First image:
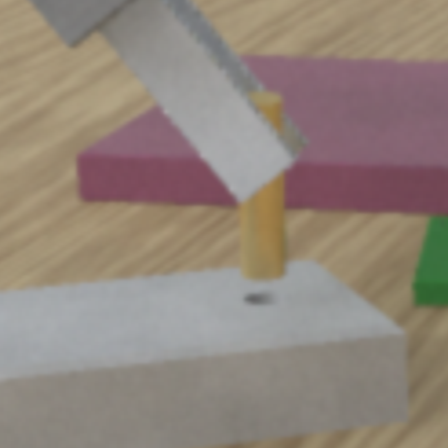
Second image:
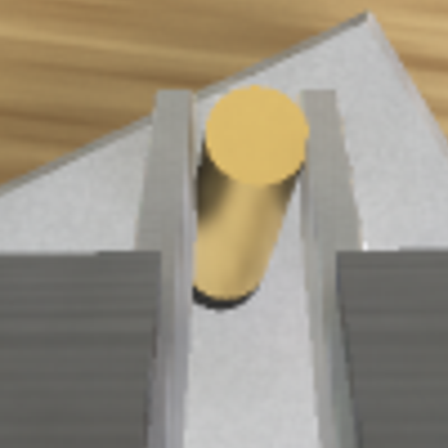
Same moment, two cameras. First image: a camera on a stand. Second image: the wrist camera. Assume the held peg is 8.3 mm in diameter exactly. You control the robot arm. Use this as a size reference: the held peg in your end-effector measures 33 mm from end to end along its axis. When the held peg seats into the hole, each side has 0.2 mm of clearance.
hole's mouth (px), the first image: (266, 298)
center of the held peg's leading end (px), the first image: (263, 273)
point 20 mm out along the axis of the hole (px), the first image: (263, 192)
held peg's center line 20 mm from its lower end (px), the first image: (260, 169)
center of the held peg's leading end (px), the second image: (225, 256)
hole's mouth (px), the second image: (219, 266)
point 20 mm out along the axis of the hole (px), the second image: (215, 207)
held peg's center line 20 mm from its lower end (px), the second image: (242, 189)
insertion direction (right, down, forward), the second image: [0.04, 0.44, 0.90]
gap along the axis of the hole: 5.0 mm
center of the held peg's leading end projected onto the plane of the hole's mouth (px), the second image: (226, 269)
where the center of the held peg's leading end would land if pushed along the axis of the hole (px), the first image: (264, 299)

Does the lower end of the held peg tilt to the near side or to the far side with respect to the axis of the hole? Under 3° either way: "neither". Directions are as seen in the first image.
far side

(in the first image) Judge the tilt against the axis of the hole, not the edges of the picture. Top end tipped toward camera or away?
toward

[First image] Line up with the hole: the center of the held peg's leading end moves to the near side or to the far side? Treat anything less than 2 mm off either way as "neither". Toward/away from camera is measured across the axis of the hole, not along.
neither

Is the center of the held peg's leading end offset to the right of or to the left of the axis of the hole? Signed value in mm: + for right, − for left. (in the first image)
-0.4

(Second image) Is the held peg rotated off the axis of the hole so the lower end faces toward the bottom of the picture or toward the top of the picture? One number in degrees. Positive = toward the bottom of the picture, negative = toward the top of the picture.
1
